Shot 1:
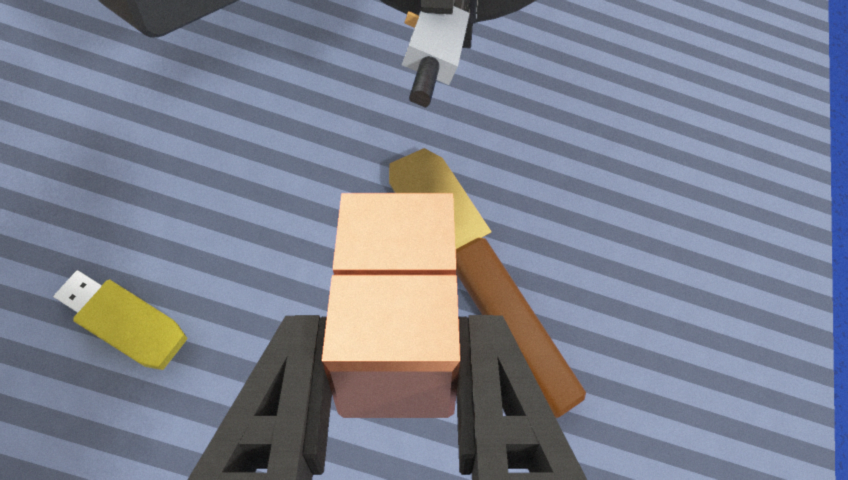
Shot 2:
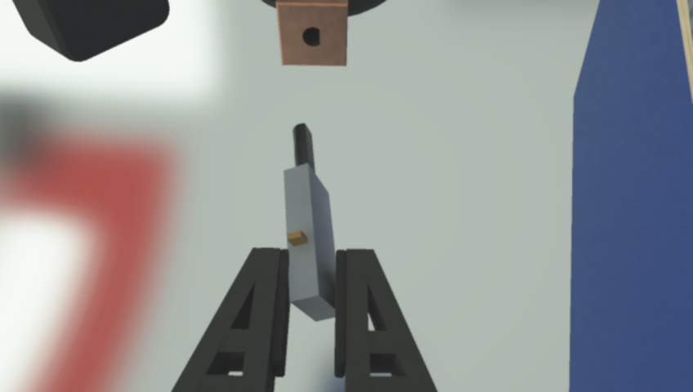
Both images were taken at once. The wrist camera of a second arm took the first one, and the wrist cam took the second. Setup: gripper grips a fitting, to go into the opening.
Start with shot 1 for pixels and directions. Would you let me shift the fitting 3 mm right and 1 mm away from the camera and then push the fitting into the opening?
Not yet. That move goes the wrong way. Swing the fitting's tail end 9° left and 6° towards the camera, pivoting on its tip. Roll it 20° clockwise, as seen from its tail end. Shift the fitting 3 mm left and 1 mm away from the camera. Then guide it straight in.
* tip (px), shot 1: (419, 99)
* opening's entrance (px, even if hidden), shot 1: (399, 226)
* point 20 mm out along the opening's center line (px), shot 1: (402, 129)
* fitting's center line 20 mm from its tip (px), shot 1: (436, 42)
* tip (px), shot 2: (303, 129)
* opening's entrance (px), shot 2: (313, 37)
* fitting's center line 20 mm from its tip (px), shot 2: (310, 228)
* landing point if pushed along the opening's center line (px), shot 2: (310, 48)
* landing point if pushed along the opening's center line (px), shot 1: (418, 223)

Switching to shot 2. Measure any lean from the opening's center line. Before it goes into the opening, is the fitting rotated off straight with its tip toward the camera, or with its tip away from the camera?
It's rotated with its tip toward the camera.

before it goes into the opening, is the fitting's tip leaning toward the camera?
yes
